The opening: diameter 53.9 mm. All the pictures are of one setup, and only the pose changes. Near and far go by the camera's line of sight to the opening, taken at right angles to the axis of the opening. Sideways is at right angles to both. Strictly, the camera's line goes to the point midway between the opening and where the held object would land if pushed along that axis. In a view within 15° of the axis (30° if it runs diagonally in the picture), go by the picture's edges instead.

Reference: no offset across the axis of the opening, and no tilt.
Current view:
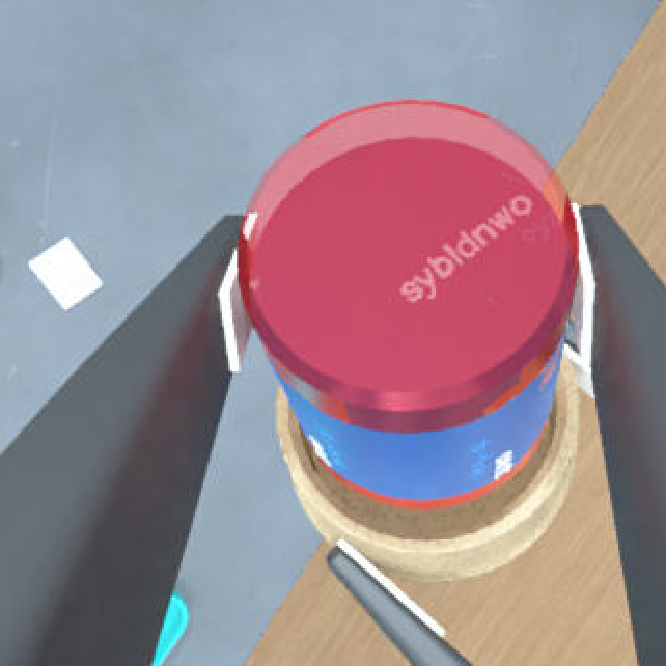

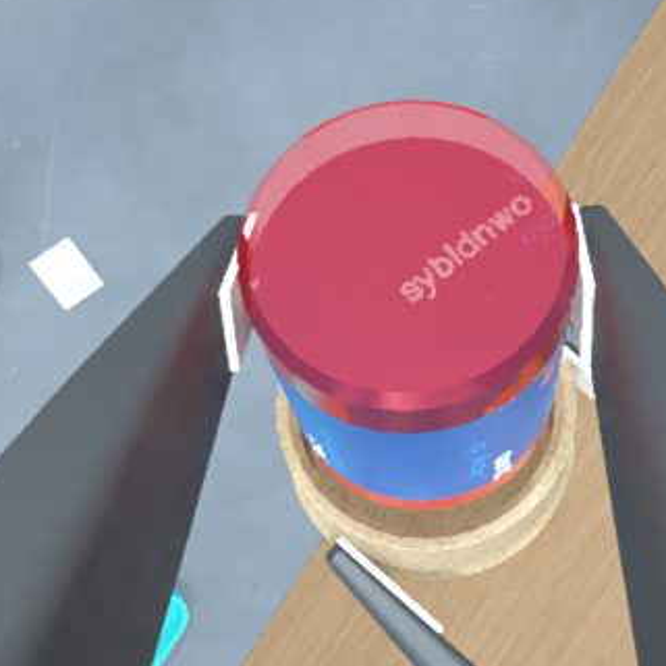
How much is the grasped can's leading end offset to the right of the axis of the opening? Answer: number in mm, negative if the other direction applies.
0.1
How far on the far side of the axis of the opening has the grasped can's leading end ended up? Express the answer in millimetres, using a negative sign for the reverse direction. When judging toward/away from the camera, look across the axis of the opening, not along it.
-0.8
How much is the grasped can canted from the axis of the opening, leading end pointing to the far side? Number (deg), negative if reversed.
0
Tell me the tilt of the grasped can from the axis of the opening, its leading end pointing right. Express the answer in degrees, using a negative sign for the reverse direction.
0
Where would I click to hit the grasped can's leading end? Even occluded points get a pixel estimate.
[423, 387]
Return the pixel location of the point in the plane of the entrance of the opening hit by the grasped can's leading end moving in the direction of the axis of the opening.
[425, 405]

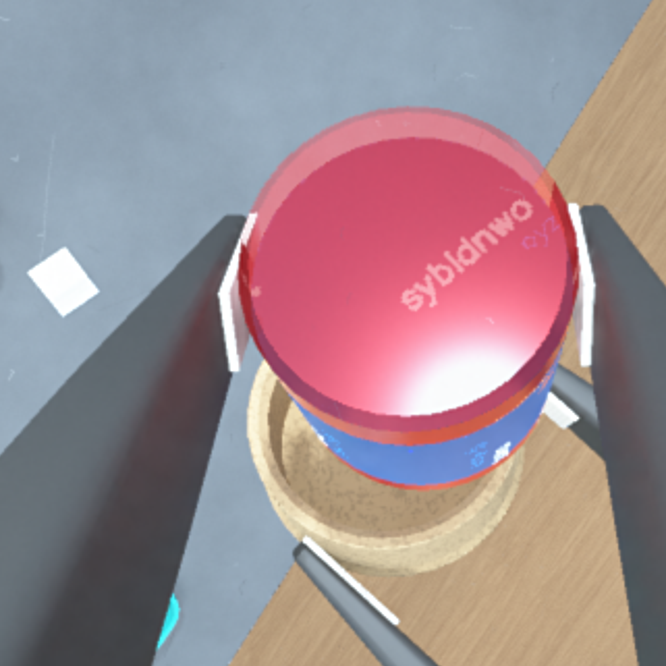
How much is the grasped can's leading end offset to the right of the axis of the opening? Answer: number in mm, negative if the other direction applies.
10.3
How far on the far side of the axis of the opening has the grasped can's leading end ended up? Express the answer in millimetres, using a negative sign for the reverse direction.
-2.3
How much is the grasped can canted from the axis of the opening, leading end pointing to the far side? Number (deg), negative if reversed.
6
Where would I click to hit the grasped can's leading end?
[423, 366]
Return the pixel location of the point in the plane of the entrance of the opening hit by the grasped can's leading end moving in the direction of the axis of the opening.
[429, 414]

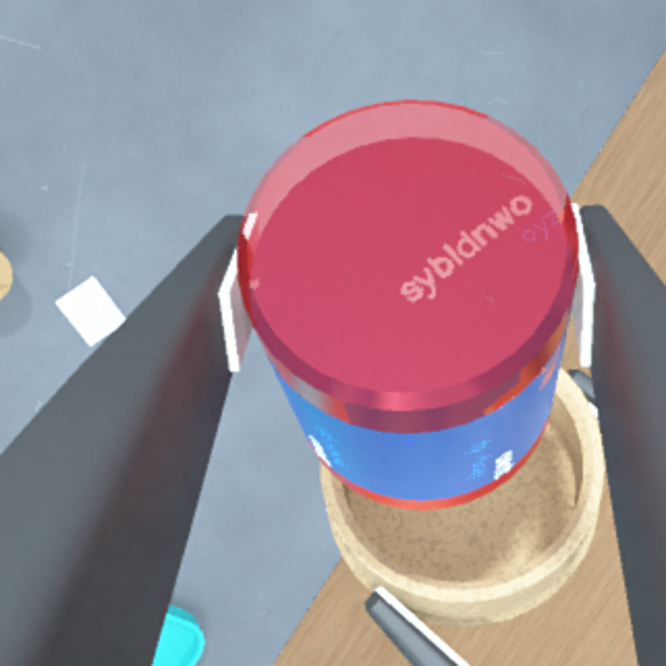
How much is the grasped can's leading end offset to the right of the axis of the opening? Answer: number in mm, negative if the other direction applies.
-6.6
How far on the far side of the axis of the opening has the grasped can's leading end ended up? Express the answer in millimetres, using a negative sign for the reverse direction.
6.6
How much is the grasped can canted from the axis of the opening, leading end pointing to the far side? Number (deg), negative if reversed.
1
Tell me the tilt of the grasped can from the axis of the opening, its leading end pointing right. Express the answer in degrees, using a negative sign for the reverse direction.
0
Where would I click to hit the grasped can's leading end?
[424, 387]
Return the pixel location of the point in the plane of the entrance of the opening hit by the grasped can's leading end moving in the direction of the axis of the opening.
[429, 432]

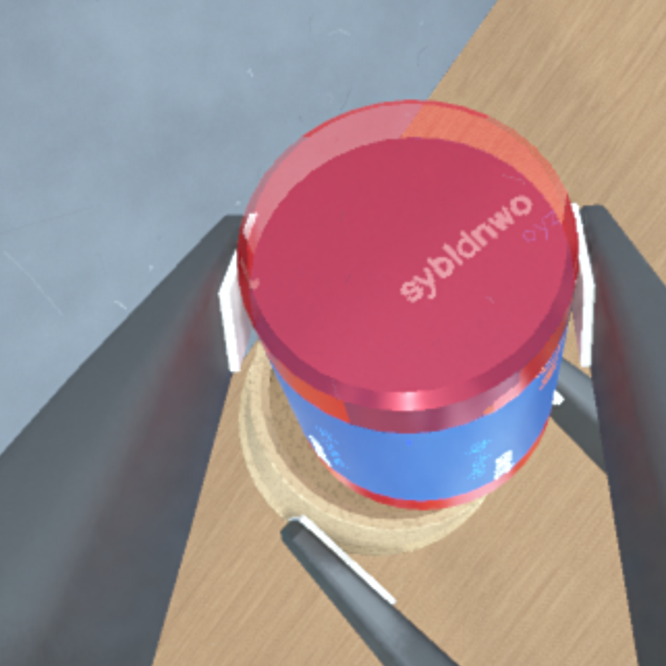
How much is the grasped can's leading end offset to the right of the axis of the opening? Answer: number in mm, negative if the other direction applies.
5.7
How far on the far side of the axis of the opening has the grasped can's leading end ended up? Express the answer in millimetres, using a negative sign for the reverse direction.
-5.1
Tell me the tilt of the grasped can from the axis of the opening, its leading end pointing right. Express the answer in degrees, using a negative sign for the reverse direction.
13
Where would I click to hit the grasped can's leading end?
[424, 387]
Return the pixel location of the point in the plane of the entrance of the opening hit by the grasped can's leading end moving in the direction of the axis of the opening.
[400, 423]

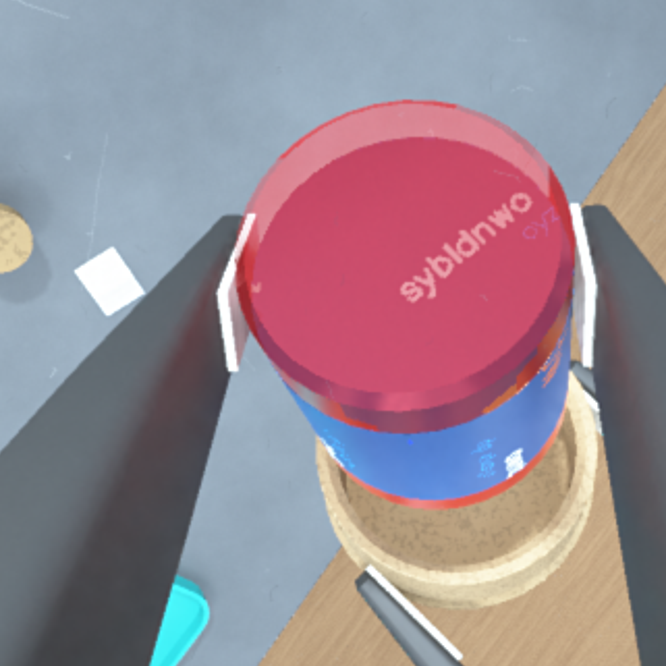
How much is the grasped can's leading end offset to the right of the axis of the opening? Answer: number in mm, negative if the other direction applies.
-2.5
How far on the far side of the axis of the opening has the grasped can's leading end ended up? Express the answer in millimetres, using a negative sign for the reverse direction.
2.8
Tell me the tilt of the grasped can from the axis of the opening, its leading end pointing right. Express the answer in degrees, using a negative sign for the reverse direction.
3
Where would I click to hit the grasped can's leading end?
[438, 386]
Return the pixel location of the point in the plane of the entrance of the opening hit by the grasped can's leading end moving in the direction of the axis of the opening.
[443, 432]
